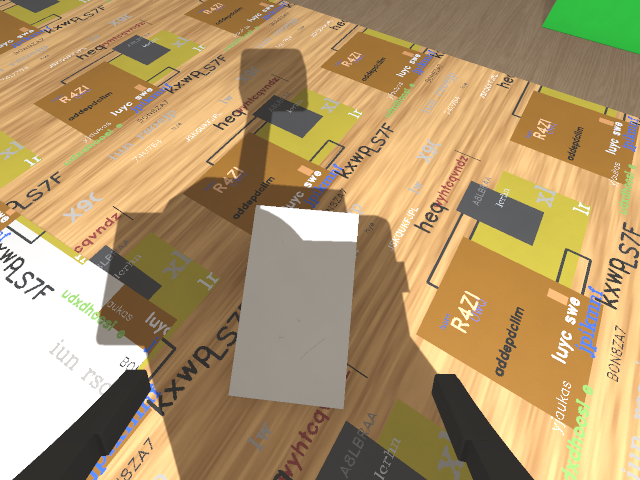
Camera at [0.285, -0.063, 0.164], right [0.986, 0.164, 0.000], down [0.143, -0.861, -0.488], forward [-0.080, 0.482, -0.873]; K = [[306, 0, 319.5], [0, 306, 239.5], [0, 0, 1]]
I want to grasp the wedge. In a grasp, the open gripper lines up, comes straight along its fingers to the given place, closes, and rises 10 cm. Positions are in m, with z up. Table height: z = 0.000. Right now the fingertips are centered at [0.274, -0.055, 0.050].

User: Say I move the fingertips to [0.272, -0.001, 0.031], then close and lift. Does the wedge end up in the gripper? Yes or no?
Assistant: No

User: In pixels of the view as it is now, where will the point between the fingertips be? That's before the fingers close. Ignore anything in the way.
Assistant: [314, 260]

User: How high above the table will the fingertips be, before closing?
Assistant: 0.031 m

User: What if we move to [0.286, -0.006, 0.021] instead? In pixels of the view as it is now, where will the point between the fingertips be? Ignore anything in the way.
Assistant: [340, 283]

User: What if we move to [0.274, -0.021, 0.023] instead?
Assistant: [310, 307]

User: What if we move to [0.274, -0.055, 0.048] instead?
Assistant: [291, 382]

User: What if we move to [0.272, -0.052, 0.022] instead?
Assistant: [294, 376]
